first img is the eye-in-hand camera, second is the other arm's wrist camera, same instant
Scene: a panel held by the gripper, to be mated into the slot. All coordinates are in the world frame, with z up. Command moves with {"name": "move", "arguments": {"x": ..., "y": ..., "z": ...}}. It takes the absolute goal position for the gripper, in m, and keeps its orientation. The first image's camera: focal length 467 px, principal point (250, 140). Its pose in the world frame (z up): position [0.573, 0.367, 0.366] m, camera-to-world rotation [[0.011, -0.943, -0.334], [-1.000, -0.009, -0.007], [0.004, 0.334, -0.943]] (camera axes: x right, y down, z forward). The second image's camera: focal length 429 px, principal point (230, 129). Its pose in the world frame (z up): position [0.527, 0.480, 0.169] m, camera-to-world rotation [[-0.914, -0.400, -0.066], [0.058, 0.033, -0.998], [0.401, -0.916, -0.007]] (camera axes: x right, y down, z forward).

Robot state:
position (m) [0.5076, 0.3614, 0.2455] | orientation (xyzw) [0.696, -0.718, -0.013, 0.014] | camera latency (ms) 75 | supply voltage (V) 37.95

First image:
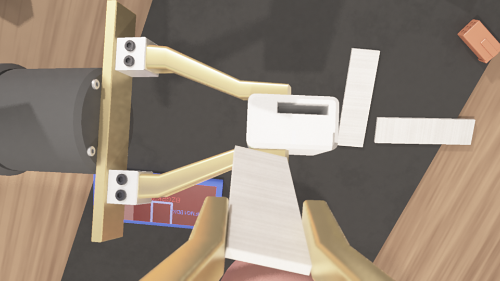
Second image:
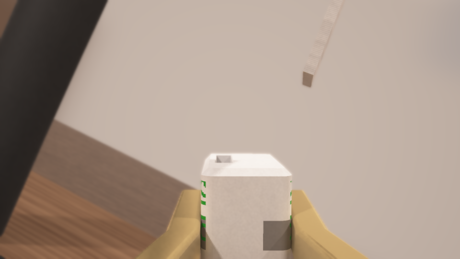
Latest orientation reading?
[0.696, -0.718, -0.013, 0.014]

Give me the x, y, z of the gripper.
[0.5076, 0.3614, 0.2455]

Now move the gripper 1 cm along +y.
{"name": "move", "arguments": {"x": 0.5076, "y": 0.3714, "z": 0.2455}}
